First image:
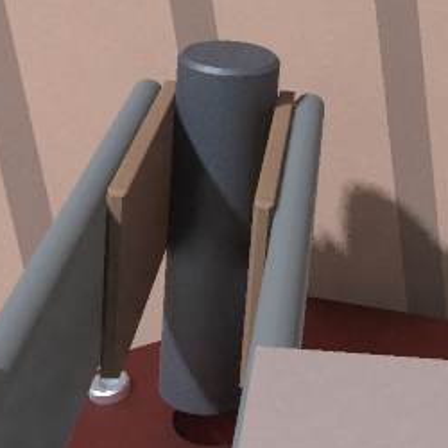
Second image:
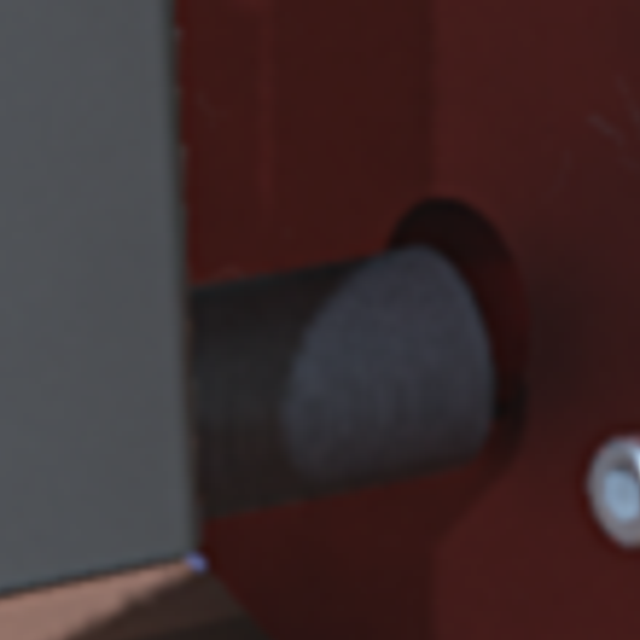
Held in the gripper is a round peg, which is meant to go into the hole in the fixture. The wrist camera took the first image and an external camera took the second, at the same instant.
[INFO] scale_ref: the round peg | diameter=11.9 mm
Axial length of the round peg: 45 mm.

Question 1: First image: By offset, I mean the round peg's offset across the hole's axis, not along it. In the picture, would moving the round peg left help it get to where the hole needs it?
No
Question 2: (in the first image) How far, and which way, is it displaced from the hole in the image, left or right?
1.7 mm left
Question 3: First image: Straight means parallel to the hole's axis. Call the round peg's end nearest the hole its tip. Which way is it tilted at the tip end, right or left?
left
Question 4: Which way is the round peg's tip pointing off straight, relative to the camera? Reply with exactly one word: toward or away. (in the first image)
toward
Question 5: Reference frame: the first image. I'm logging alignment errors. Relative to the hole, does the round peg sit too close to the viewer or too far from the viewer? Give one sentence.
It sits too far from the viewer.
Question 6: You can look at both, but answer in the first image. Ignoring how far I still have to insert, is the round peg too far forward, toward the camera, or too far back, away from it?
It's too far back.
